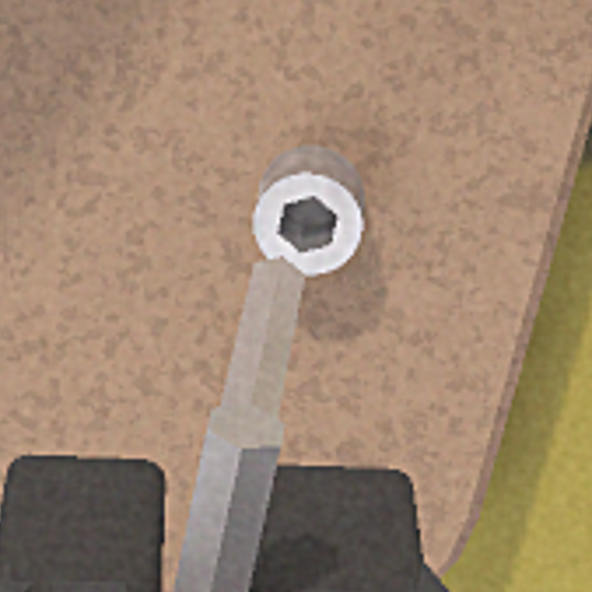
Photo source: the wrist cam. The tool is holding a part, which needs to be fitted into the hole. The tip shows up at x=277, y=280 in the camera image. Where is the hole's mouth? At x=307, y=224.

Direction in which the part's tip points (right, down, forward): [0.12, -0.41, 0.90]
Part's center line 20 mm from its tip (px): x=241, y=446
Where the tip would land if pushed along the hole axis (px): x=286, y=221
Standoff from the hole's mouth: 9.9 mm
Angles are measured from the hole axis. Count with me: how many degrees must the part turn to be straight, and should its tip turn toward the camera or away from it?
4 degrees, away from the camera.
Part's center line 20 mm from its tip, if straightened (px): x=255, y=427
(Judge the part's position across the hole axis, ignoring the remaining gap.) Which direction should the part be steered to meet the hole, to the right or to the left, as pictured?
It should be steered to the right.
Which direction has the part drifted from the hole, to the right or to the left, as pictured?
It has drifted to the left.
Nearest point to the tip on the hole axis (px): x=300, y=284
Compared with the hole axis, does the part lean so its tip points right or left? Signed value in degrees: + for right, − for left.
2
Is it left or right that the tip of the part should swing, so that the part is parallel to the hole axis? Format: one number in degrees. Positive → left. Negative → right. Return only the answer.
2
